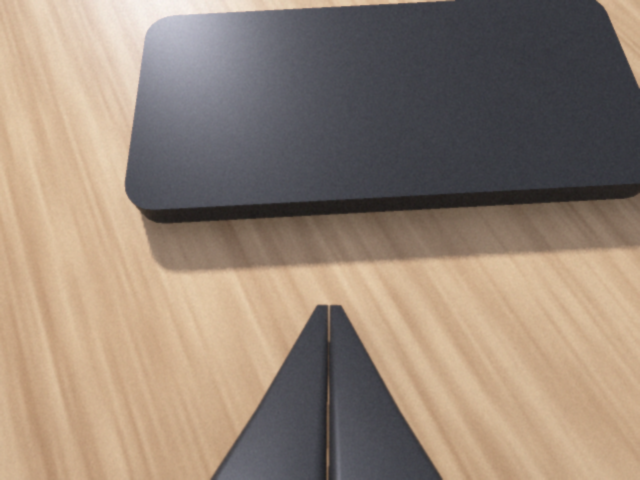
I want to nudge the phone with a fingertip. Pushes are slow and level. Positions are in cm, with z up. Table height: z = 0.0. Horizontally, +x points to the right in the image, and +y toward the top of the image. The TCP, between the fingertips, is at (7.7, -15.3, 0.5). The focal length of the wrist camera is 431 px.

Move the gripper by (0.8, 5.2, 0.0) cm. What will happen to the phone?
It slides, and turns clockwise by about 5° (seen from above).

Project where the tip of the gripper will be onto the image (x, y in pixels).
(355, 134)

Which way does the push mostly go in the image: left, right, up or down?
up

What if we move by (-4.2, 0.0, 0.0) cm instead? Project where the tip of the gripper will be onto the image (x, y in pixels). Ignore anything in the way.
(156, 313)
